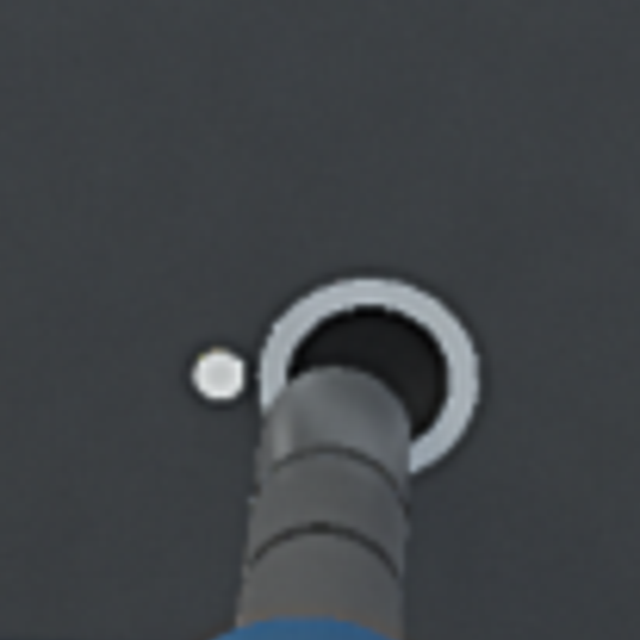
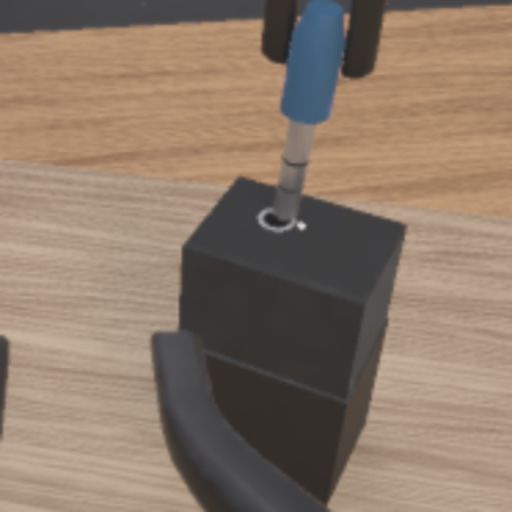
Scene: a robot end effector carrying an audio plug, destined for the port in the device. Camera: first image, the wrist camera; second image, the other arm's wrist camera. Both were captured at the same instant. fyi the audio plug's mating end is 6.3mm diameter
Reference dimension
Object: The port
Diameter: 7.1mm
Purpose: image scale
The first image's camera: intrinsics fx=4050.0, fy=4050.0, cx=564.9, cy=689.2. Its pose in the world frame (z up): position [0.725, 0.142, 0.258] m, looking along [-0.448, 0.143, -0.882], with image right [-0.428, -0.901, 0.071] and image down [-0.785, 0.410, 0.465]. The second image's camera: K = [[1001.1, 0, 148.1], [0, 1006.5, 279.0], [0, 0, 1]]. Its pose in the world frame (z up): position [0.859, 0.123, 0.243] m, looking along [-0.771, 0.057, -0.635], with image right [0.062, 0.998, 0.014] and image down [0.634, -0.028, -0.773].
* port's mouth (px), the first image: [368, 381]
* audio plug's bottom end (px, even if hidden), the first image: [337, 427]
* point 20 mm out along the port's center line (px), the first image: [383, 587]
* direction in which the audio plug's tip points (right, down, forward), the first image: [-0.01, -0.46, 0.89]
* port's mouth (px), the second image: [276, 219]
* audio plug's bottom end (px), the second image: [284, 215]
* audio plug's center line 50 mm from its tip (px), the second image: [320, 29]
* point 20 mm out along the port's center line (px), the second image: [285, 149]
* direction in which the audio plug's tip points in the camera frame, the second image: [-0.07, 0.75, 0.65]
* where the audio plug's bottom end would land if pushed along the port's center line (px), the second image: [284, 216]
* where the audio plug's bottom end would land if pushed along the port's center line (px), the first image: [336, 424]
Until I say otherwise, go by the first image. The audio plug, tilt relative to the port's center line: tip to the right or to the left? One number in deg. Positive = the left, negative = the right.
-3
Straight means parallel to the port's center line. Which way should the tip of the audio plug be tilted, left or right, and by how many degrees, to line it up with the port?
Left, 3 degrees
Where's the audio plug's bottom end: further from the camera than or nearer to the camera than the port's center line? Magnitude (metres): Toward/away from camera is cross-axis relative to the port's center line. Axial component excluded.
further, 0.0019 m
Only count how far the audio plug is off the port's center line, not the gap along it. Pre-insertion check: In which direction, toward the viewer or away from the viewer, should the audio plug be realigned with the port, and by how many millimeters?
Toward the viewer, 1.9 mm
